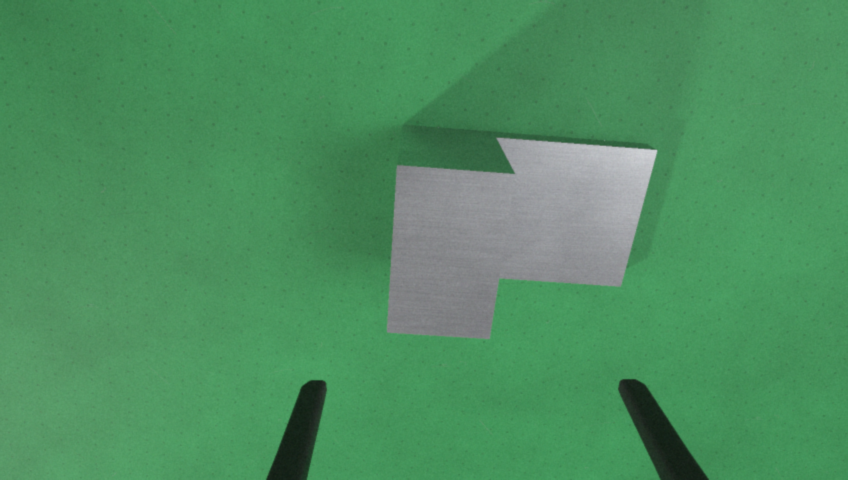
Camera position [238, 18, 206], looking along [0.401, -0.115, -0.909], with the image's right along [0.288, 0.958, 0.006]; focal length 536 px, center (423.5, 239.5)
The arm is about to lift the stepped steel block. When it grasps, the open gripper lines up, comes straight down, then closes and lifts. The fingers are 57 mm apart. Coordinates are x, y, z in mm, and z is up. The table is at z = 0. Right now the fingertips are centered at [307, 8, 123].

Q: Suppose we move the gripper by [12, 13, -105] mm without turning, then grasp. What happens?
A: A finger hits the stepped steel block on the way in.

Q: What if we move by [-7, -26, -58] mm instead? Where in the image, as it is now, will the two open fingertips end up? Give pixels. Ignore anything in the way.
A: [267, 255] and [461, 255]

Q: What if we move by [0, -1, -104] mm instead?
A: [369, 201] and [523, 200]

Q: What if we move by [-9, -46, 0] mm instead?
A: [92, 407] and [380, 406]
